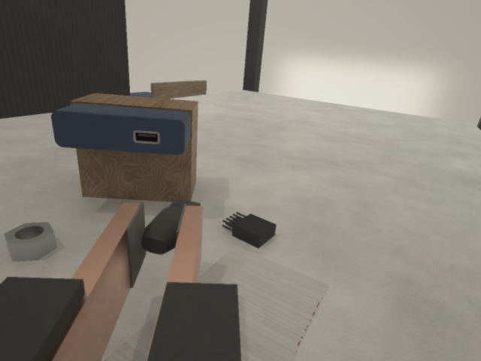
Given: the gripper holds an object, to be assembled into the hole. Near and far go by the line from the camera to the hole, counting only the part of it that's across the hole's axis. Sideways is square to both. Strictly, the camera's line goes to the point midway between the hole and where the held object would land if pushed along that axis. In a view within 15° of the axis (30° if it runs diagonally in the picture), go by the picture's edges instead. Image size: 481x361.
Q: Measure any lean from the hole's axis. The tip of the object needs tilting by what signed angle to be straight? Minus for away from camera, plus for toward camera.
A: -10°

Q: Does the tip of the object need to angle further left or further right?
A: Further left

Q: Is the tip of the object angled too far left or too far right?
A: Too far right

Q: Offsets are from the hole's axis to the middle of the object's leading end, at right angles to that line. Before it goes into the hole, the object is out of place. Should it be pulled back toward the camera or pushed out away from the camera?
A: Pulled back

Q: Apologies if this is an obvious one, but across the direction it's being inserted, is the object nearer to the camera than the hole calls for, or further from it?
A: further

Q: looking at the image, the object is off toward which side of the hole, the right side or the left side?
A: the right side

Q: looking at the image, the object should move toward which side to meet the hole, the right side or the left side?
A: the left side
